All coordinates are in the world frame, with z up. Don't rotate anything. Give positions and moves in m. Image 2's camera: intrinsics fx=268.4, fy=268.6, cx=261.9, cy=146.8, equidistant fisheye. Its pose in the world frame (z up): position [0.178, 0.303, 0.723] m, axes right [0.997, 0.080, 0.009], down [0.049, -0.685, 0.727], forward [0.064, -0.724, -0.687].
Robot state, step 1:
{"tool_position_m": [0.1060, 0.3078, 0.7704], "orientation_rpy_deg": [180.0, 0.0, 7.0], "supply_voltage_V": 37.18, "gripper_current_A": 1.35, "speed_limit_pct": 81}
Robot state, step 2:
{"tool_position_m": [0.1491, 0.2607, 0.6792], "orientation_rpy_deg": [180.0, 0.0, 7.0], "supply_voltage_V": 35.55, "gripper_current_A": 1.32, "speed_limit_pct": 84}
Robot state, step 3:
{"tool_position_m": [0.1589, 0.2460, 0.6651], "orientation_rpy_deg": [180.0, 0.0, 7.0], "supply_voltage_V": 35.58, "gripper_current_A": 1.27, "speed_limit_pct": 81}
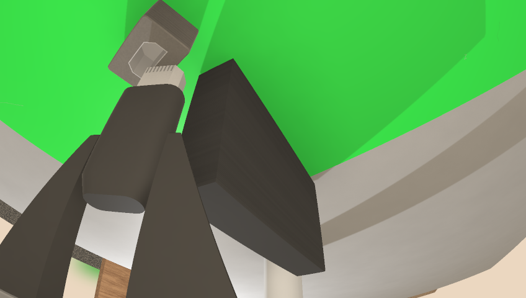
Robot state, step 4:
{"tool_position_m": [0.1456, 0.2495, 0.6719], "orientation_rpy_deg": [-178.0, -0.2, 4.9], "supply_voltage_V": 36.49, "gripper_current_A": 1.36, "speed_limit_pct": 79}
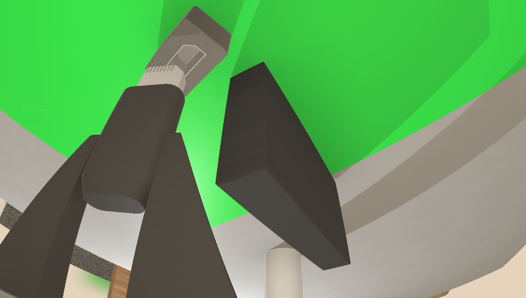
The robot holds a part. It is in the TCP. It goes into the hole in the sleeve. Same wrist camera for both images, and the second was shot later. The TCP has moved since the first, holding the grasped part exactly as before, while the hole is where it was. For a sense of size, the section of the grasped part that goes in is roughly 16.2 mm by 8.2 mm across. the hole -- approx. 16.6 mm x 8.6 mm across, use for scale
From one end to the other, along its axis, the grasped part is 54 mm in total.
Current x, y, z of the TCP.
[0.1456, 0.2495, 0.6719]
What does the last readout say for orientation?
[-178.0, -0.2, 4.9]
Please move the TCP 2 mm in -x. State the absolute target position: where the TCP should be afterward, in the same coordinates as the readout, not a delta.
[0.1436, 0.2495, 0.6719]
